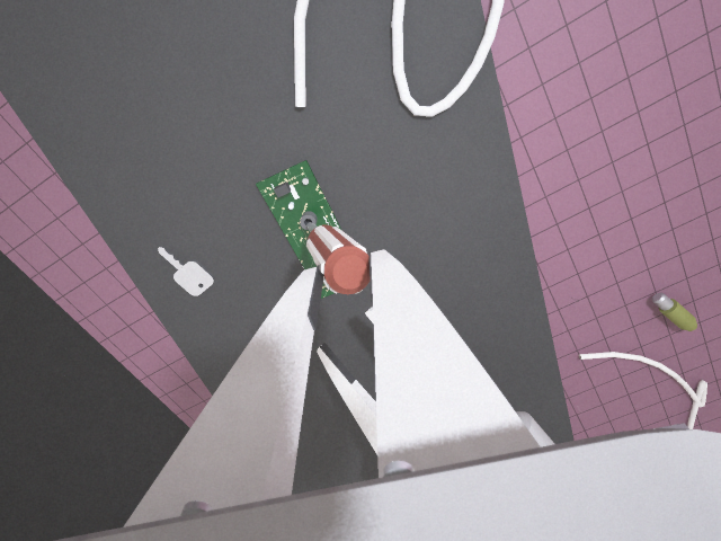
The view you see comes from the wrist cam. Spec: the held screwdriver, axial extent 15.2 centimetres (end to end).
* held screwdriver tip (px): (310, 225)
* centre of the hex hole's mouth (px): (308, 222)
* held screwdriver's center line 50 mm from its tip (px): (319, 235)
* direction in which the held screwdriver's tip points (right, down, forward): [-0.21, -0.22, 0.95]
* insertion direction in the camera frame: [0.00, -0.45, 0.89]
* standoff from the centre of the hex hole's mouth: 0.2 cm
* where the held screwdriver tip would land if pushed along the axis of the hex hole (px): (311, 224)
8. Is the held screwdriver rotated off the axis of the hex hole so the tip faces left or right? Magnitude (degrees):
left, 7 deg
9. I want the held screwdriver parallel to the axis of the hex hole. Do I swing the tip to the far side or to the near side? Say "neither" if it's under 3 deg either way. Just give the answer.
near side
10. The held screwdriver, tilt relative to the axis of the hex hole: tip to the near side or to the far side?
far side
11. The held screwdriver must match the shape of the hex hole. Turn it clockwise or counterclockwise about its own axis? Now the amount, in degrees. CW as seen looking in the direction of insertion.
Hard to tell from this view: somewhere between 11 deg clockwise and 23 deg counterclockwise. A closer look or another angle would help.
